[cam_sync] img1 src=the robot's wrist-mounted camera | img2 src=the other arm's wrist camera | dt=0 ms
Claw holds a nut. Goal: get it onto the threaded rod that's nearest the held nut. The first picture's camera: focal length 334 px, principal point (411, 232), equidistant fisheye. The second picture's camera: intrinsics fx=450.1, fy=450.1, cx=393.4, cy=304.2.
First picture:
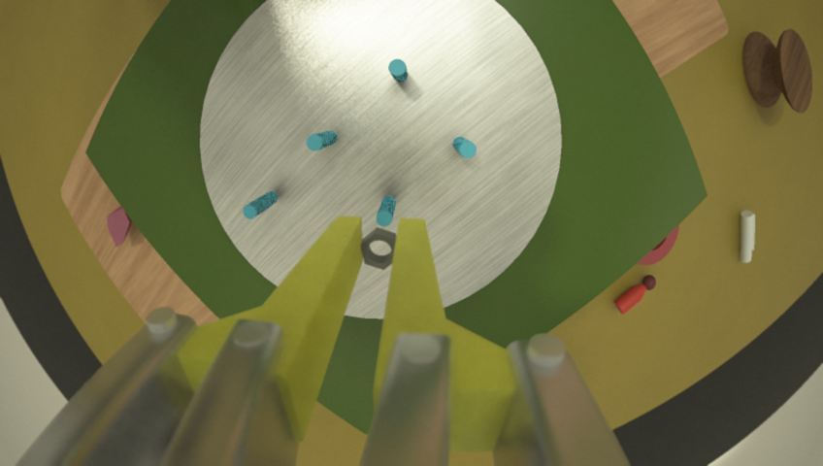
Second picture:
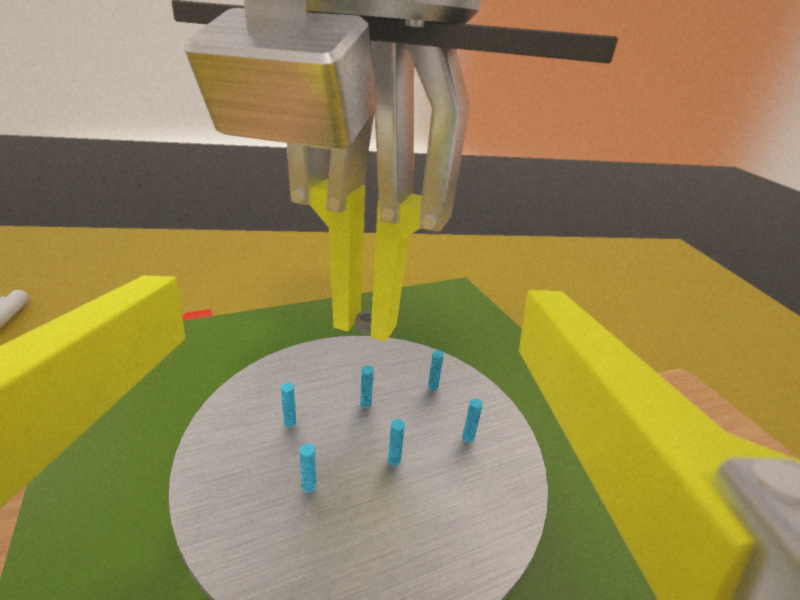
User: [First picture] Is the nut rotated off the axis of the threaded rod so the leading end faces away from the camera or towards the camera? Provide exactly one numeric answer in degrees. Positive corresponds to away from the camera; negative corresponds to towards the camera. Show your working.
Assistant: Leading end at (381, 244)
10 mm back along its center line: (377, 259)
If it were straight, that would be at (377, 259)
The difference has a component of 0.0 px towards the camera
At about 3.51 px/mm, that's 0.0 / 3.51 = 0.0 mm
Its back end leans asin(0.0 / 10) = 0° that way
Answer: 0
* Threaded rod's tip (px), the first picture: (384, 219)
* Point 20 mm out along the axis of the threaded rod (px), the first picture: (377, 240)
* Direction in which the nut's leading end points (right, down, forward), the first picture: [0.02, -0.35, 0.94]
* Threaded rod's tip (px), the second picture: (367, 368)
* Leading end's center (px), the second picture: (366, 327)
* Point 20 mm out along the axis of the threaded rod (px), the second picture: (369, 334)
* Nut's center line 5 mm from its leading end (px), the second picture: (367, 317)
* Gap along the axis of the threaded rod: 23.5 mm
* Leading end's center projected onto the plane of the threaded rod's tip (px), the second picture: (364, 368)
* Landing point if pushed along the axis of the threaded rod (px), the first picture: (388, 219)
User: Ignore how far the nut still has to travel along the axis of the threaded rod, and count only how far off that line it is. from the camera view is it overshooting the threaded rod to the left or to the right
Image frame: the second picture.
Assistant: to the left
